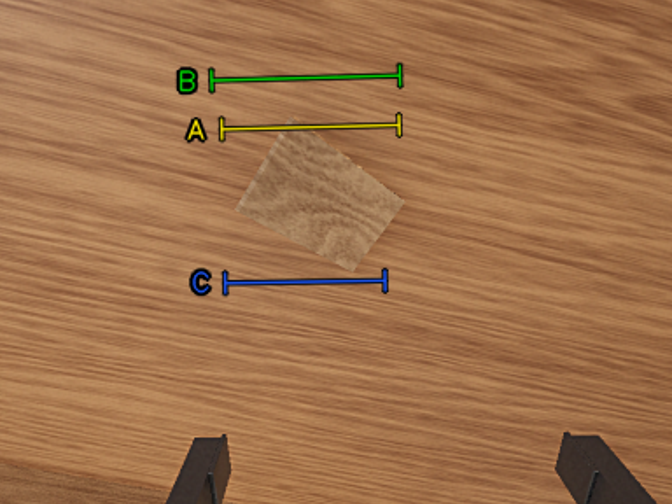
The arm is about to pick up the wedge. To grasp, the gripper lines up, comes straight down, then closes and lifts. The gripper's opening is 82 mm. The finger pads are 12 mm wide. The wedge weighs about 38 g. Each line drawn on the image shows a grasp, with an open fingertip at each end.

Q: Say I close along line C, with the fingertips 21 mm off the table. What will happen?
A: The fingers miss it, and close on air.
